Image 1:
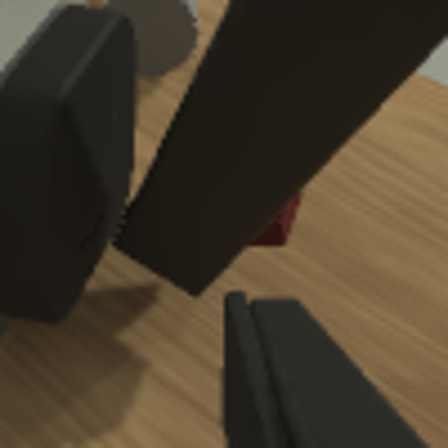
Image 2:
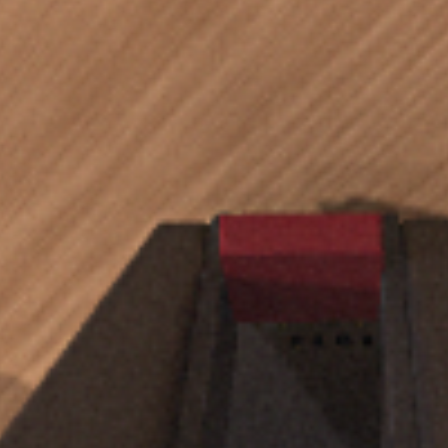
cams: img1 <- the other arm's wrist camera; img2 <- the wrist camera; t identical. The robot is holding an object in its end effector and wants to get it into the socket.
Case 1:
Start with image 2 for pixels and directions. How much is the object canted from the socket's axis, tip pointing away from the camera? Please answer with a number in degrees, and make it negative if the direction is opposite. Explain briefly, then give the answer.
Tip at (308, 323)
20 mm back along its center line: (303, 258)
If it were straight, that would be at (304, 204)
The difference has a component of 49.4 px nearer to the camera
At about 9.45 px/mm, that's 49.4 / 9.45 = 5.2 mm
Its tail end leans asin(5.2 / 20) = 15° that way, so its tip points further from the camera
=> 15
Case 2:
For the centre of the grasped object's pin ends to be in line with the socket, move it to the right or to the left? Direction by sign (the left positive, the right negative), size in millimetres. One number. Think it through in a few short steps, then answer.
Tip at (308, 323), socket at (344, 340)
Gap along the axis ≈ 3.1 mm
Pushed straight in, it lands at (309, 339)
Its miss has a component of 34.8 px to the left
Scale that way ≈ 9.83 px/mm
Offset = 34.8 / 9.83 = 3.5 mm
=> -3.5
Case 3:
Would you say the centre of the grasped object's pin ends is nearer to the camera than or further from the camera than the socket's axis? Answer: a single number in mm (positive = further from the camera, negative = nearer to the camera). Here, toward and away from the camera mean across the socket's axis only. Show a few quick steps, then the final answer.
Image 2: tip at (308, 323), socket at (344, 340)
Image 1: tip at (121, 219), socket at (95, 227)
Let g be the gap along the axis, d the offset away from image 2's camera, and s the offset to the right in image 2
s ≈ -3.5 mm
In image 2 it looks 1.6 mm out along the axis: 0.51 g + 0.86 d + 0.02 s = 1.6
In image 1 it looks 3.8 mm out along the axis: 0.97 g + 0.16 d - 0.21 s = 3.8
Solving: g = 3.1 mm, d = 0.1 mm
=> 0.1
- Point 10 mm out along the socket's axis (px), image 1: (158, 239)
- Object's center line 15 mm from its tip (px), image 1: (214, 213)
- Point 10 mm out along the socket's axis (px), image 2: (343, 285)
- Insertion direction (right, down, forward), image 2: [0.00, 0.74, 0.68]
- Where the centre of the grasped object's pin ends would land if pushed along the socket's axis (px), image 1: (102, 215)
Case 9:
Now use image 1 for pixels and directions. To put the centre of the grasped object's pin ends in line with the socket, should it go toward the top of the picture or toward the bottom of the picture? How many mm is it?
2.0 mm down
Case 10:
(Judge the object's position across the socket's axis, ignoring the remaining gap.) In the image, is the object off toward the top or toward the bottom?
Top
